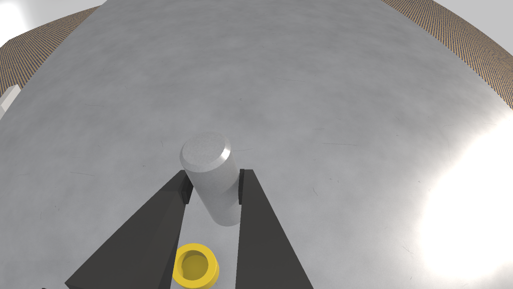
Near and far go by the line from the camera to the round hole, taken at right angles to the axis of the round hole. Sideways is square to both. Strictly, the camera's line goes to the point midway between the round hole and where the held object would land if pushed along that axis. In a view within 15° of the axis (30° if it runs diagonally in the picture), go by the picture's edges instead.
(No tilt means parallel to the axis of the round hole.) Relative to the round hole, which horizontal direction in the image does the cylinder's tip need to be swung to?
Left

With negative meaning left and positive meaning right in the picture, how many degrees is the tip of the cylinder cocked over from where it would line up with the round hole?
6°

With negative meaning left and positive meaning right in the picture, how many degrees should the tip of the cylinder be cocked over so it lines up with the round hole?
-6°

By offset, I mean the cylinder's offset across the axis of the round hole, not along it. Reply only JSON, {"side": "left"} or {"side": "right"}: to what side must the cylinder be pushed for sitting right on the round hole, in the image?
{"side": "left"}

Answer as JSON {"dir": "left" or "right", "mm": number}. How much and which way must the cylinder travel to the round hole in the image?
{"dir": "left", "mm": 36.9}

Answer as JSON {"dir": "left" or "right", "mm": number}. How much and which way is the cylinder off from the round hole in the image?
{"dir": "right", "mm": 36.9}

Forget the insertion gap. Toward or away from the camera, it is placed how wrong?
Too far away from the camera
